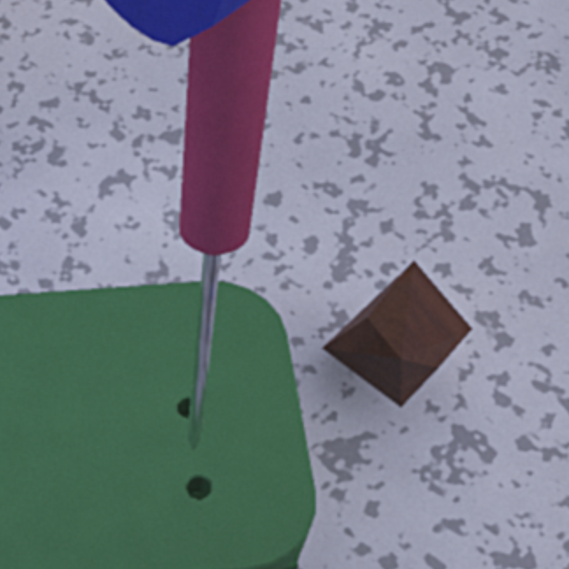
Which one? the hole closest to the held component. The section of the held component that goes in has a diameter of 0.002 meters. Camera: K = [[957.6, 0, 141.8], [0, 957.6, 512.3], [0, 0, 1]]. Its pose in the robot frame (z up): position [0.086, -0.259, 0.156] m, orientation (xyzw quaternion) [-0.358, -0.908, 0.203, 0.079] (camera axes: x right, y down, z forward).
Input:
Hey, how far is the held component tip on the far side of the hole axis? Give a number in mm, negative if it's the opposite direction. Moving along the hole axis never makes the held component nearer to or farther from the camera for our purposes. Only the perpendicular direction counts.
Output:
0

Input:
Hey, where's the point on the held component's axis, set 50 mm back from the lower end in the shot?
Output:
(223, 140)

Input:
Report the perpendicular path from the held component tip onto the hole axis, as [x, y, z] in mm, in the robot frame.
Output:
[-1.2, 0.8, 0.0]

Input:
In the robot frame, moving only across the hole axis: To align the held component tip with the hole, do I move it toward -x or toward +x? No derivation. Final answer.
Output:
-x

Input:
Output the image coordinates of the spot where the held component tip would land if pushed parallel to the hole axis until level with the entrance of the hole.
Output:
(189, 488)

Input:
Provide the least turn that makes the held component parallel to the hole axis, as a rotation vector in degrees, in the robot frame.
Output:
[-5, 6, 0]

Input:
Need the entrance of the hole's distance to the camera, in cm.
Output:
14.5 cm

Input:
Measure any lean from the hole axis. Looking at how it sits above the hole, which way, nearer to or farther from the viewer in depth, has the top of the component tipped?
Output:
Away from the viewer

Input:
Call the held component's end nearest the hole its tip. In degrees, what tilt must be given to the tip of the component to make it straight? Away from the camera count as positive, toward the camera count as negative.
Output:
+8°

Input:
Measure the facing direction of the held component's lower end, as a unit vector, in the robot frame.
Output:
[0.10, 0.09, -0.99]

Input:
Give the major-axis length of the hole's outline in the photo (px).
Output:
25 px

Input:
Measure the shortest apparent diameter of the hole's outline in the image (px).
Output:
22 px

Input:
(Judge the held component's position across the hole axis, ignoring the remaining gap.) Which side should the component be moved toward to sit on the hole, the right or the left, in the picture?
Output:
right

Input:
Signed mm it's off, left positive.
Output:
1 mm

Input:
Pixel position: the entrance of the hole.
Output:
(199, 487)

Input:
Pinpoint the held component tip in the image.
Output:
(193, 449)

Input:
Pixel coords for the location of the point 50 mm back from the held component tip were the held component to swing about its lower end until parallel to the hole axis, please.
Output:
(218, 188)
